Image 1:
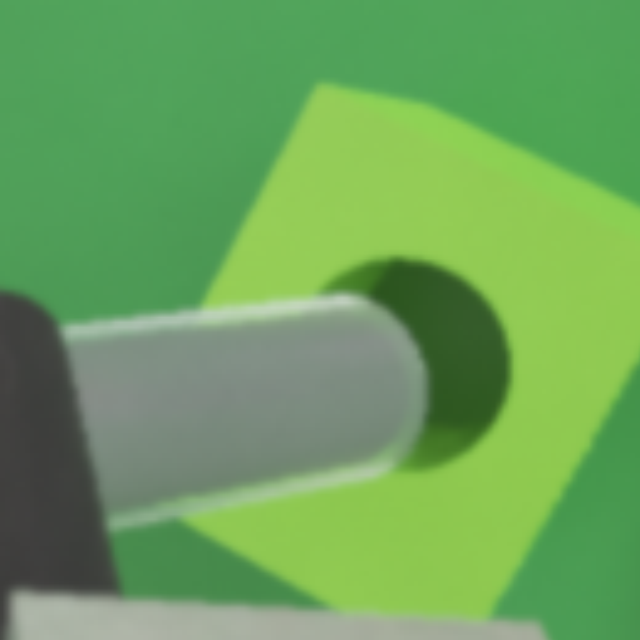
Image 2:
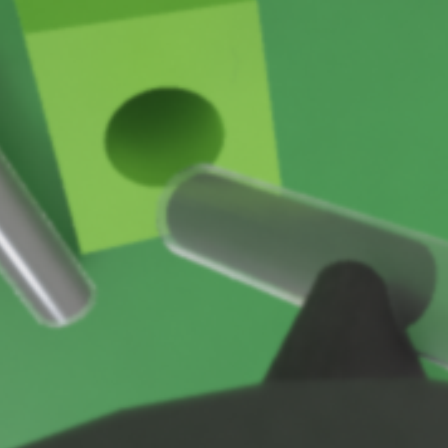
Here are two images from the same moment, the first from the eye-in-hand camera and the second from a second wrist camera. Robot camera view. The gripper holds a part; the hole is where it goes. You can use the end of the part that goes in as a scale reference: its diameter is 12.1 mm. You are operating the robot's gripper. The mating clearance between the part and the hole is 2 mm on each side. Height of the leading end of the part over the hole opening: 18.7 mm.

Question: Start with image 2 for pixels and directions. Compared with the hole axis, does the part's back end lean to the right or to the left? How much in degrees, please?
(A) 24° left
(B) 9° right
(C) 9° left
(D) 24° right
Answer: D
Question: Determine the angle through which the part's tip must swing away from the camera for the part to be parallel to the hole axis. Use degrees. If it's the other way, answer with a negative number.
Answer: -10
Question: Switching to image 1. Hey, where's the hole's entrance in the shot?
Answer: (397, 365)
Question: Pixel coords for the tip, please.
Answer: (354, 386)
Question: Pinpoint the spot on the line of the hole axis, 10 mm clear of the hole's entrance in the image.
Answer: (376, 377)
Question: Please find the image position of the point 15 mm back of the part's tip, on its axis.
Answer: (209, 409)
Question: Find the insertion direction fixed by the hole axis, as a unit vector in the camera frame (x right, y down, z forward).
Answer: [0.42, -0.06, 0.91]
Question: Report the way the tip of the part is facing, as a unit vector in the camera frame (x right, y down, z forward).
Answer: [0.77, -0.07, 0.64]
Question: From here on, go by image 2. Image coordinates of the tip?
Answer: (196, 209)
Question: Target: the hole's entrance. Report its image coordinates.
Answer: (165, 138)
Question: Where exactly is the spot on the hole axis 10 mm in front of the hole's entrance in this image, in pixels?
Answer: (180, 174)
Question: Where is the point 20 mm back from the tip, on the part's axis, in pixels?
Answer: (289, 244)
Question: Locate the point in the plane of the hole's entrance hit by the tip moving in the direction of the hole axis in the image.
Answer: (166, 139)
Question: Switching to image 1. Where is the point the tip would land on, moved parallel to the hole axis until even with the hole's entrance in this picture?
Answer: (397, 363)
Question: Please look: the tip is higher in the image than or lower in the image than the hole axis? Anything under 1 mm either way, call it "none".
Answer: none
